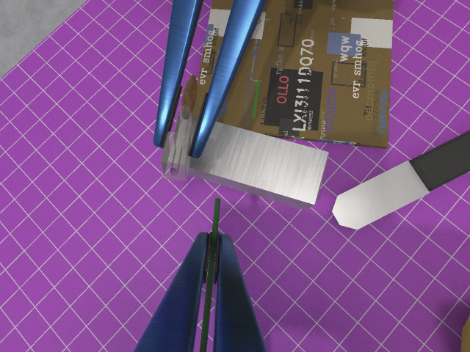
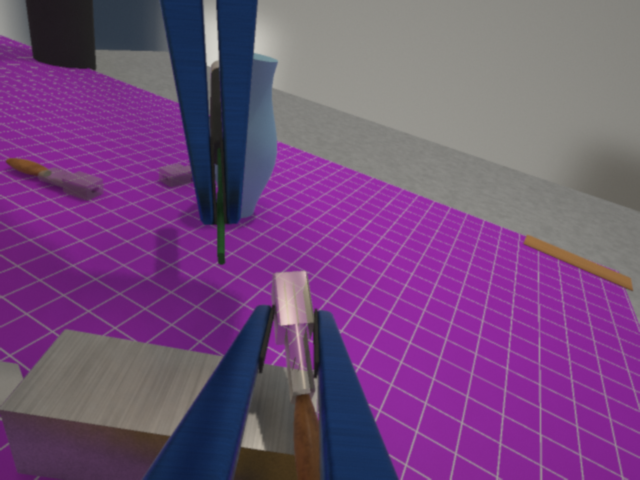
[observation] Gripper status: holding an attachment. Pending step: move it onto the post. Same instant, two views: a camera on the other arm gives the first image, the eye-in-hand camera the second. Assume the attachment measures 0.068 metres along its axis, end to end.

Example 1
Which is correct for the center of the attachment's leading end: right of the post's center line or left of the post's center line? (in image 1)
Left
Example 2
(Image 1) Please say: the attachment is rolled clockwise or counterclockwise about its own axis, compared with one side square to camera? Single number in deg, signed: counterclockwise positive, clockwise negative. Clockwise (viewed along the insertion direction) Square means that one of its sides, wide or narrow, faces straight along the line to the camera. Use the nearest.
-11
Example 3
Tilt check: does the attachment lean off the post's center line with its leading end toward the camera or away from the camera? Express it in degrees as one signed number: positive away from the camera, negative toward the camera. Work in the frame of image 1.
-6
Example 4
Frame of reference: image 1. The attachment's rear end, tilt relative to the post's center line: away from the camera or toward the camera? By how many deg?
Away, 6°
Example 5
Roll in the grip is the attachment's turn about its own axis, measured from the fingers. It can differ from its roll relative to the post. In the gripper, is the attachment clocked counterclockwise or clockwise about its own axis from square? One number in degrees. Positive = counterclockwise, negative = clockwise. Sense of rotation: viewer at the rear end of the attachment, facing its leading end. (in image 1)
-2
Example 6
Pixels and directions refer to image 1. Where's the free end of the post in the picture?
[217, 200]
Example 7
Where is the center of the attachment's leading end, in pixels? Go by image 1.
[174, 172]
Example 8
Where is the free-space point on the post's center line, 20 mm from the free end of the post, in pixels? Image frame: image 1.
[221, 163]
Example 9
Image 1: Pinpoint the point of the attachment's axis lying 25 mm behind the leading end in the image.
[182, 132]
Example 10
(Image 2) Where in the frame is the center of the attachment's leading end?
[288, 283]
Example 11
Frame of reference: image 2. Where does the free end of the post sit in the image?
[221, 258]
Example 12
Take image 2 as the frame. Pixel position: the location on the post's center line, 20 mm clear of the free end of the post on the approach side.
[221, 308]
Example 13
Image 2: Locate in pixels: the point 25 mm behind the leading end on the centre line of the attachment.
[297, 355]
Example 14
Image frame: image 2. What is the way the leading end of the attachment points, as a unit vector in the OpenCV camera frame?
[-0.15, -0.81, 0.57]
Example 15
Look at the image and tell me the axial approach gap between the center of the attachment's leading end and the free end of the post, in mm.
12 mm
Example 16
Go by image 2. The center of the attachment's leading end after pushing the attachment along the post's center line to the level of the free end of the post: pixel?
[284, 255]
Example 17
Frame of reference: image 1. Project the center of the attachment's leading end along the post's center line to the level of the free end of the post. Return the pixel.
[169, 196]
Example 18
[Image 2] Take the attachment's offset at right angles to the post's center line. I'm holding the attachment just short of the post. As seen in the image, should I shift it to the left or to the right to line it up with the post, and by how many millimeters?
To the left, 22 mm
